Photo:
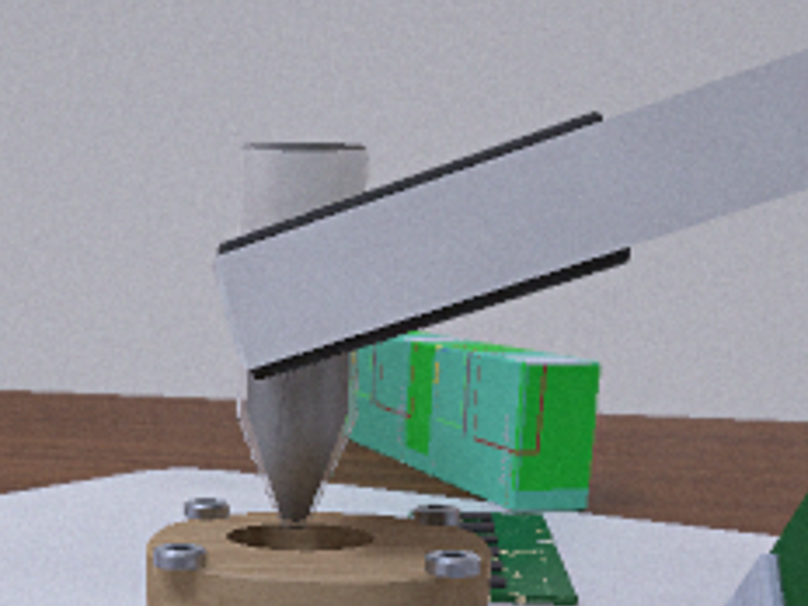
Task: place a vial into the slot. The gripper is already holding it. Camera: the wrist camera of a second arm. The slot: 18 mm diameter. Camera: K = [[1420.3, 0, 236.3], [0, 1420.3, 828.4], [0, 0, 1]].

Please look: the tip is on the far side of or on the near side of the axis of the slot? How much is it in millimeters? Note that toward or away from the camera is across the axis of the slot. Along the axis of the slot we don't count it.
Can't tell exactly from this view: probably between 2.0 mm to the near side and 8.0 mm to the far side. A closer look or another angle would help.
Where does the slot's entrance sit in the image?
[300, 536]
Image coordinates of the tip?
[293, 526]
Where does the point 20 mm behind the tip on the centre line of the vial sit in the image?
[298, 352]
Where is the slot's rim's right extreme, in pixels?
[374, 538]
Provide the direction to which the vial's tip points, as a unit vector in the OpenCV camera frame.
[-0.01, 0.93, 0.38]
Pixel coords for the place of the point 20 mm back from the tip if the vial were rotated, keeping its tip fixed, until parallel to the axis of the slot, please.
[298, 352]
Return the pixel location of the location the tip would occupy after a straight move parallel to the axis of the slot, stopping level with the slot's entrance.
[293, 535]
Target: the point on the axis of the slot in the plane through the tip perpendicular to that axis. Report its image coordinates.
[300, 527]
